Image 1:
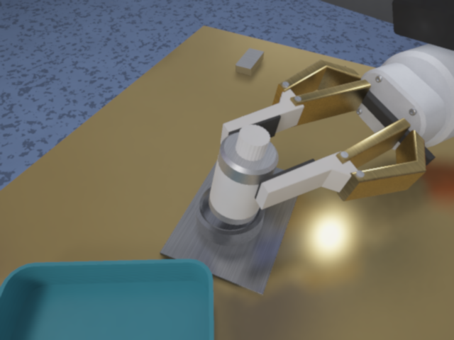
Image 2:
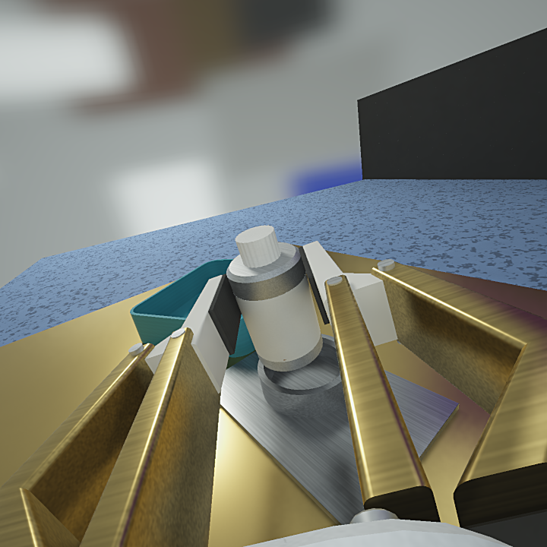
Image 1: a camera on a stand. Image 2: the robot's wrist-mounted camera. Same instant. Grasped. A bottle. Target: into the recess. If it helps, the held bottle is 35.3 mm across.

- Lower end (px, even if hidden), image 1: [233, 204]
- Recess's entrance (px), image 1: [229, 204]
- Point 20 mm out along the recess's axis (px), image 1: [230, 187]
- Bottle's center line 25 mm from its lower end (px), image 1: [240, 182]
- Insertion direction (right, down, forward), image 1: [-0.02, 0.68, 0.73]
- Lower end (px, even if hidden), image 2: [290, 348]
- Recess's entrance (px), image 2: [304, 359]
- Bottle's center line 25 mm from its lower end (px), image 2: [279, 311]
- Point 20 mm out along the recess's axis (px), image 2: [298, 328]
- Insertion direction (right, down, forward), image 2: [0.18, 0.91, 0.37]
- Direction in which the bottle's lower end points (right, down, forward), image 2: [0.27, 0.84, 0.47]
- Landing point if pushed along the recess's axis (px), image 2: [292, 360]
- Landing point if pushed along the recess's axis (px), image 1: [232, 211]
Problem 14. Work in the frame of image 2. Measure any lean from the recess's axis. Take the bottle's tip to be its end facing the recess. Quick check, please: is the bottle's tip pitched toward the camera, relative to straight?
No
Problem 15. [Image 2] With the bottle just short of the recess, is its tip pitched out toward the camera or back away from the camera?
Back away from the camera
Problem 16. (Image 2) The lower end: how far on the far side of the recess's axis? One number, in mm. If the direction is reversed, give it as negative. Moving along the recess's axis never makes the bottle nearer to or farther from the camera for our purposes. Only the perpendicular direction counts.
1.1
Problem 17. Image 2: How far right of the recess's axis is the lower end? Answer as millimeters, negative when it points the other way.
-6.1
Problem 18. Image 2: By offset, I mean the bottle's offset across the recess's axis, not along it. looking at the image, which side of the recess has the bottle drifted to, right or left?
left
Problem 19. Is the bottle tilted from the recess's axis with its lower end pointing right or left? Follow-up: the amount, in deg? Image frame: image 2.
5° right
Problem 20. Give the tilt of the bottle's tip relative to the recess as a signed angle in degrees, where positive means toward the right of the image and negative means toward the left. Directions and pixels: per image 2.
+5°
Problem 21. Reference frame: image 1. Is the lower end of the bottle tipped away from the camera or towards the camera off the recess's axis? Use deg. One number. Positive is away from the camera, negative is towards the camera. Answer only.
1
